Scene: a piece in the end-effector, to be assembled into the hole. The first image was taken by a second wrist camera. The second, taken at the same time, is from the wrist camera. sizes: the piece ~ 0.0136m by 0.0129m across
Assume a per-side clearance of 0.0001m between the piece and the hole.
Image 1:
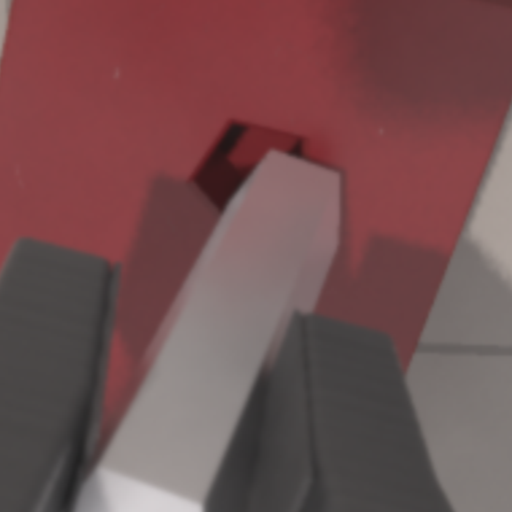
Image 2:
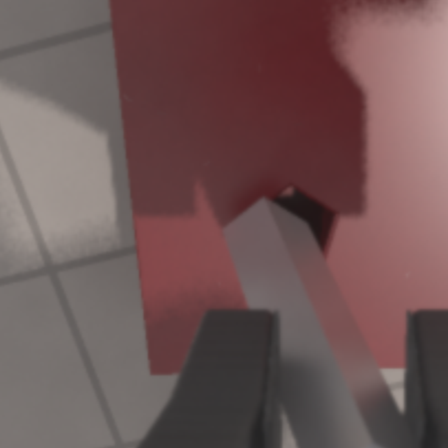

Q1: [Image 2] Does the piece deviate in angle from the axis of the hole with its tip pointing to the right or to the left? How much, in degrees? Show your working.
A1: Tip at (264, 239)
50 mm back along its center line: (327, 390)
If it were straight, that would be at (246, 393)
The difference has a component of 80.0 px to the right
At about 7.95 px/mm, that's 80.0 / 7.95 = 10.1 mm
Its tail end leans asin(10.1 / 50) = 12° that way, so its tip points to the left
Final answer: left, 12°
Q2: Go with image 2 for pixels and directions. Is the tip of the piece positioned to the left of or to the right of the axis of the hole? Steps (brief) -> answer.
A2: Tip at (264, 239), hole at (293, 230)
Gap along the axis ≈ 4.5 mm
Pushed straight in, it lands at (266, 228)
Its miss has a component of 27.1 px to the left
Scale that way ≈ 6.17 px/mm
Offset = 27.1 / 6.17 = 4.4 mm
Final answer: left
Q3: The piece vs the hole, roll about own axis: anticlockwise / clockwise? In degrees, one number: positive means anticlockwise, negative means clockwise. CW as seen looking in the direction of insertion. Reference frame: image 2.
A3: -2
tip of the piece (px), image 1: (289, 206)
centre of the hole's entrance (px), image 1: (253, 179)
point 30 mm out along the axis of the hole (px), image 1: (256, 296)
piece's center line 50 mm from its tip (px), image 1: (197, 401)
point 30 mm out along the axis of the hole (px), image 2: (287, 310)
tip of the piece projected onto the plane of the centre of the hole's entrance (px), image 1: (288, 191)
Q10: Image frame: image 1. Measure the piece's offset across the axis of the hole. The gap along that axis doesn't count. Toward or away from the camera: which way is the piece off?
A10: Away from the camera
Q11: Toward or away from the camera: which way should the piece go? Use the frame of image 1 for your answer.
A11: Toward the camera
